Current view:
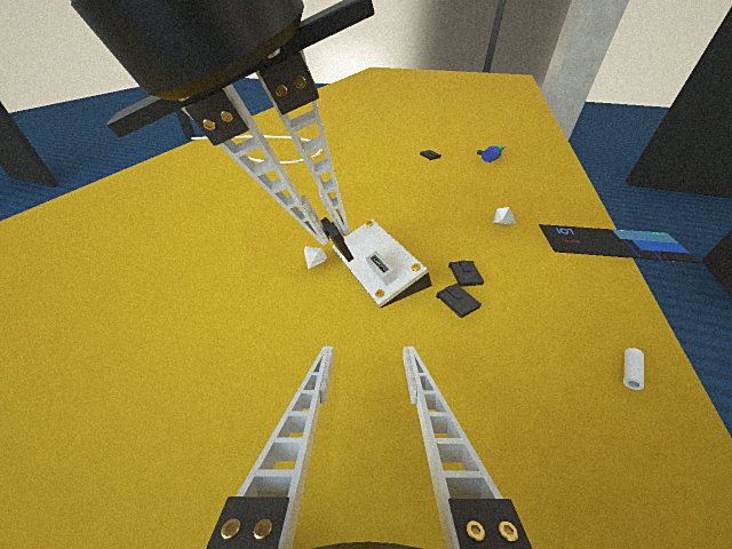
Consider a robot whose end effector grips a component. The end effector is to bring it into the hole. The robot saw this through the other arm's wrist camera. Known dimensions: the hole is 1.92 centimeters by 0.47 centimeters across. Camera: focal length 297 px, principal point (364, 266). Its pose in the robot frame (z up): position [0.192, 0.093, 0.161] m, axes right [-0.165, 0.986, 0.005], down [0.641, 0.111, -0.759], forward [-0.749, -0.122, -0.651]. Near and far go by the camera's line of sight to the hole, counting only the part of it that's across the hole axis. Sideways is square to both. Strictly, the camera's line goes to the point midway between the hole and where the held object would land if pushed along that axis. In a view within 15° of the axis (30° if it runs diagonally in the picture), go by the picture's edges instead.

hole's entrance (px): (379, 263)
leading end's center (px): (345, 252)
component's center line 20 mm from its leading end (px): (332, 232)
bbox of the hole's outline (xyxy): [369, 254, 389, 273]
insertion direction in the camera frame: [0.32, 0.59, 0.74]
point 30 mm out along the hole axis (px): (366, 236)
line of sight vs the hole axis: 41 deg
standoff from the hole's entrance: 26.9 mm
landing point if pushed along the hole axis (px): (358, 276)
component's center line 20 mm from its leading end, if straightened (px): (332, 232)

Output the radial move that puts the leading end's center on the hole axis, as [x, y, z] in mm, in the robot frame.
[-8.7, 13.6, 6.4]

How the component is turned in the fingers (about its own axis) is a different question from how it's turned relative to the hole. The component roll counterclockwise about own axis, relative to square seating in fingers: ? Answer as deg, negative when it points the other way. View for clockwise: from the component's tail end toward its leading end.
20

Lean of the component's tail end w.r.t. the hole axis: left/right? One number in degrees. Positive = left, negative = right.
0

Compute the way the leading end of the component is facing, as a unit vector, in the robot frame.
[-0.23, 0.30, -0.93]

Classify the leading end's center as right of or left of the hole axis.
left

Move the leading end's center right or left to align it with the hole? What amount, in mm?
right, 17.3 mm

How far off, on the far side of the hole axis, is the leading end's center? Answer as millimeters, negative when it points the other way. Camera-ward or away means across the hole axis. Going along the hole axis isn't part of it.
-1.2

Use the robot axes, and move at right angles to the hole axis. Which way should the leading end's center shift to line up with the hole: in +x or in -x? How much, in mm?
-x, 8.7 mm
